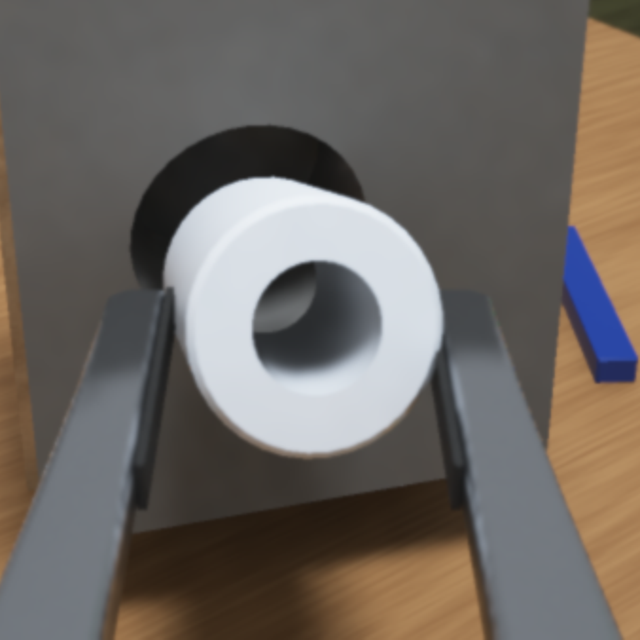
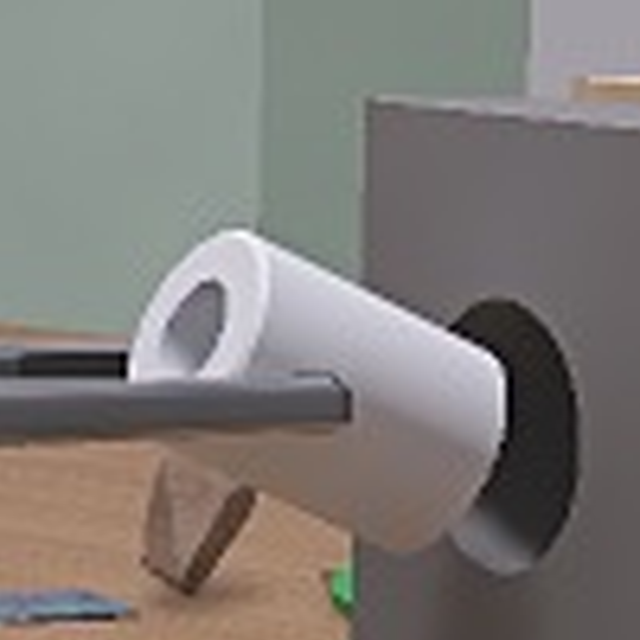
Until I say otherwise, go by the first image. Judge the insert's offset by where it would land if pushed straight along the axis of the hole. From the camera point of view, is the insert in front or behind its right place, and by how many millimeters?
Behind, 1.1 mm
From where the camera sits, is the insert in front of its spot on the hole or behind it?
behind
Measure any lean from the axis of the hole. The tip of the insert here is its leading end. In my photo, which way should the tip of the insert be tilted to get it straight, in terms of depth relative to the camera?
Toward the camera
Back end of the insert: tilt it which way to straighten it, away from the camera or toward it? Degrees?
Away from the camera, 24°
